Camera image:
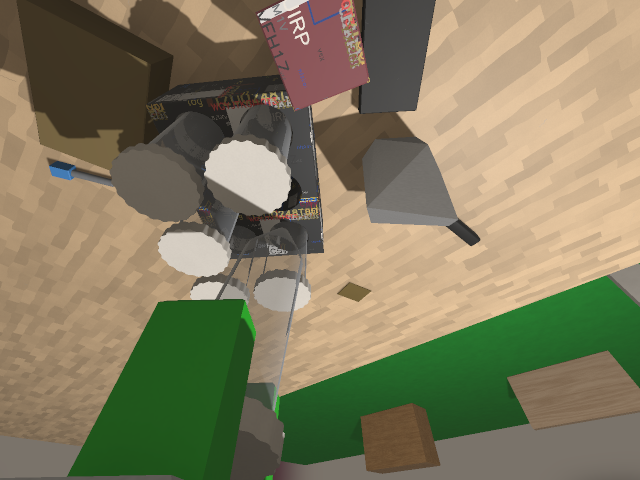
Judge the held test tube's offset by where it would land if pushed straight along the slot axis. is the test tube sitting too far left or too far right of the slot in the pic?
too far right
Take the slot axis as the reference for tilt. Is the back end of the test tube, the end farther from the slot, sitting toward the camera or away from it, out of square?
Toward the camera
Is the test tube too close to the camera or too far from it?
Too close
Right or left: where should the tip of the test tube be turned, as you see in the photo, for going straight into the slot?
left
